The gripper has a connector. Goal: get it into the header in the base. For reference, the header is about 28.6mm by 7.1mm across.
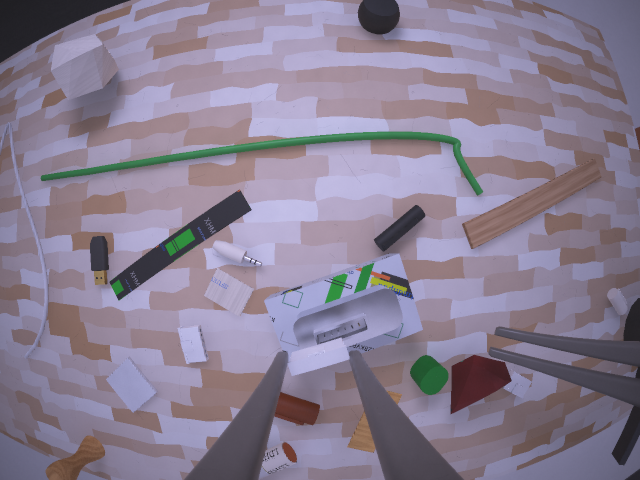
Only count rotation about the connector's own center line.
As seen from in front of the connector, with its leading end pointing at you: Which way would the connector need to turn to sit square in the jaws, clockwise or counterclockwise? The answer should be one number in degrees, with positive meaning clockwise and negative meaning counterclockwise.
-16.5
